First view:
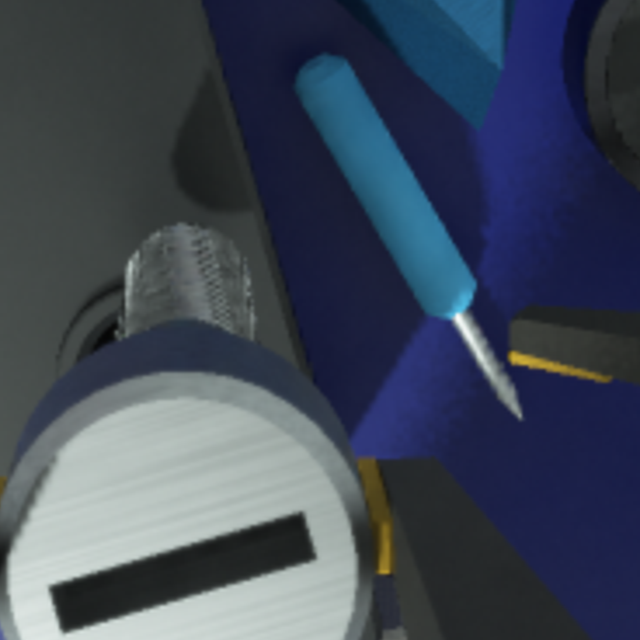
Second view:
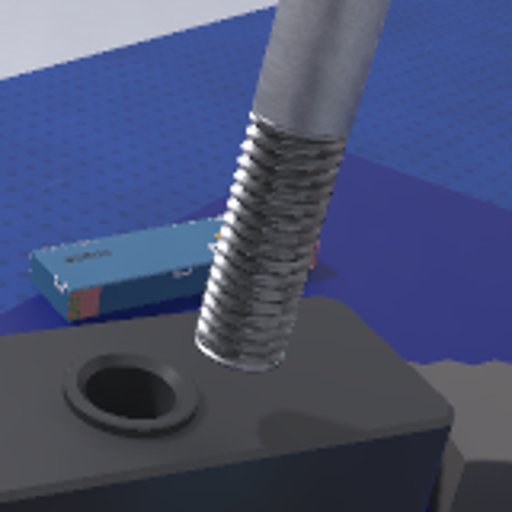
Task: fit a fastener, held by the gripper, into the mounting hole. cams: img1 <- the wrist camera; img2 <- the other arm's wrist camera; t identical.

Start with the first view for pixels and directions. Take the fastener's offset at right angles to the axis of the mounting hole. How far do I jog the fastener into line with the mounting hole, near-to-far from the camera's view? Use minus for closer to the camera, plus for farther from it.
+16.2 mm

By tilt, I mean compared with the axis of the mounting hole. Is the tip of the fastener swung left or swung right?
It's swung right.

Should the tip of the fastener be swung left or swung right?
It should be swung left.

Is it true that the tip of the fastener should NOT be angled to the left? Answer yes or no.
no

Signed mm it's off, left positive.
-5.6 mm

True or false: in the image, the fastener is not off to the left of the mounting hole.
True

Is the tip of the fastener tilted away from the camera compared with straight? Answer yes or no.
yes
